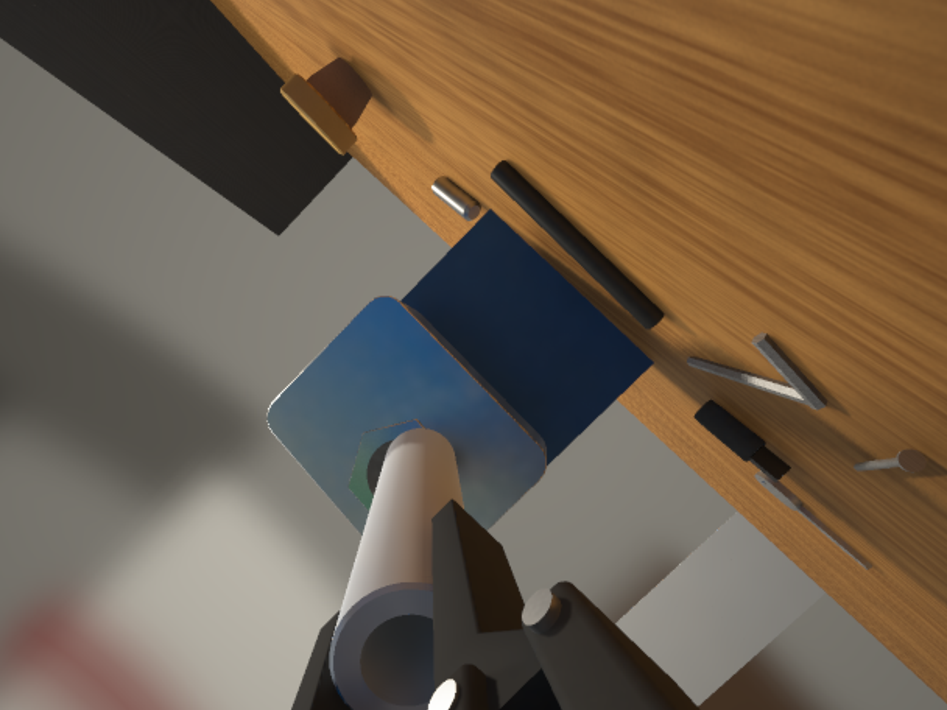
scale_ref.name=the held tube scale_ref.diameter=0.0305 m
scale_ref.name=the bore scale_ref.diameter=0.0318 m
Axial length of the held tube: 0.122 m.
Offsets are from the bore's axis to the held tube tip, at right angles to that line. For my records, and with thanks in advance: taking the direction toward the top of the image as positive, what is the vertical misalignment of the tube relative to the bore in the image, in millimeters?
+6.6 mm
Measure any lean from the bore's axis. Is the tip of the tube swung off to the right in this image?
No.
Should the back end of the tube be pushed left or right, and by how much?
Left, 13°
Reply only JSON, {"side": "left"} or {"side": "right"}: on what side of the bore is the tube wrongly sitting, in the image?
{"side": "right"}
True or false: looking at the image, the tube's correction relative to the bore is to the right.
False
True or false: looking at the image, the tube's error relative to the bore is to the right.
True
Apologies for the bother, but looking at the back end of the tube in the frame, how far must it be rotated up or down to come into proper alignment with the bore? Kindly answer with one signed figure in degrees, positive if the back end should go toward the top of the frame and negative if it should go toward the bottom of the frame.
+9°
